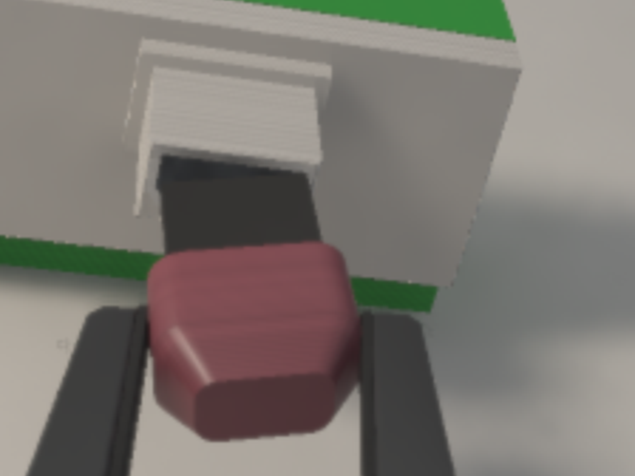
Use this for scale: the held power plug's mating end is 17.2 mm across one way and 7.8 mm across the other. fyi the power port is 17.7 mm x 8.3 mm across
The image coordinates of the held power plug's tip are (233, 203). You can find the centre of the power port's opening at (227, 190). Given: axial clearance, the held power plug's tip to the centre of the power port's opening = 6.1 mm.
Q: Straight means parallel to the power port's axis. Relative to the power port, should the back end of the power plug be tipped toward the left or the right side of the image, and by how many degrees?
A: Toward the left side, 5 degrees
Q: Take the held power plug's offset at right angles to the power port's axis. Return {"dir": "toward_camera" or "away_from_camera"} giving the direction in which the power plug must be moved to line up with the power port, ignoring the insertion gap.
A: {"dir": "away_from_camera"}
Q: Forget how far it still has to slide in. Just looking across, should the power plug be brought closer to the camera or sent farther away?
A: farther away
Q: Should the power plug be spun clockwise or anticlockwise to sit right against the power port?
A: clockwise
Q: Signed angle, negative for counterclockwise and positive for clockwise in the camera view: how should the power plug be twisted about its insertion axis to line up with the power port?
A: 10°
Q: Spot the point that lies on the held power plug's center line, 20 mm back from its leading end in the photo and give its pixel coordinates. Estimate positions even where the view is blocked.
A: (251, 319)
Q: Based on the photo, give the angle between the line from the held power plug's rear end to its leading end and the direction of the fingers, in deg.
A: 9
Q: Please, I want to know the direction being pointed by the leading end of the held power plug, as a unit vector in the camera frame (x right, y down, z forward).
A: [-0.16, -0.48, 0.86]
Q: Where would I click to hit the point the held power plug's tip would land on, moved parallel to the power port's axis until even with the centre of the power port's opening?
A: (233, 171)
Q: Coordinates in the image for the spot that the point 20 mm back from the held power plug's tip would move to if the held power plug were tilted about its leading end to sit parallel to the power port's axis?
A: (236, 319)
